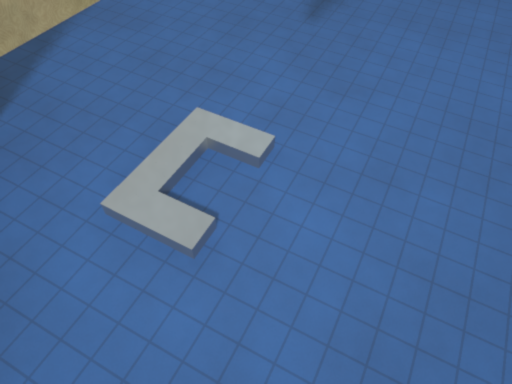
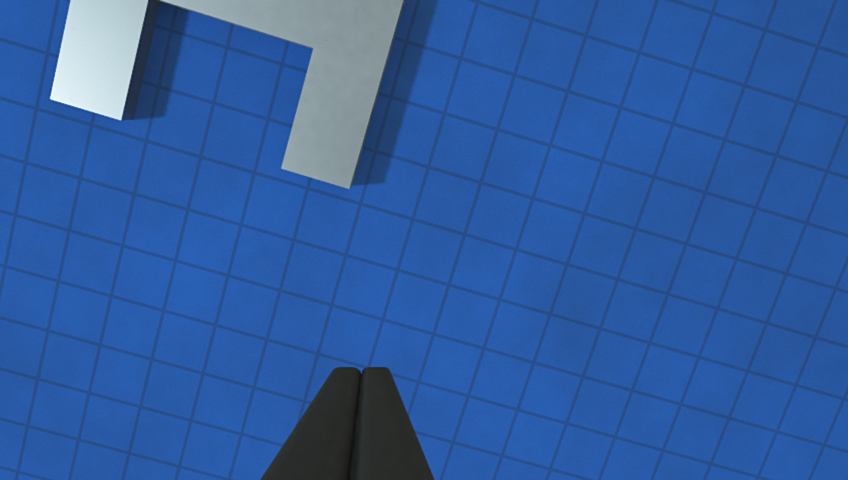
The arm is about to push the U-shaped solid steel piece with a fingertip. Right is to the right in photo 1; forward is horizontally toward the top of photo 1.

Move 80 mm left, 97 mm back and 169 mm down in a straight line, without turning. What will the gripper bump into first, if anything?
The U-shaped solid steel piece
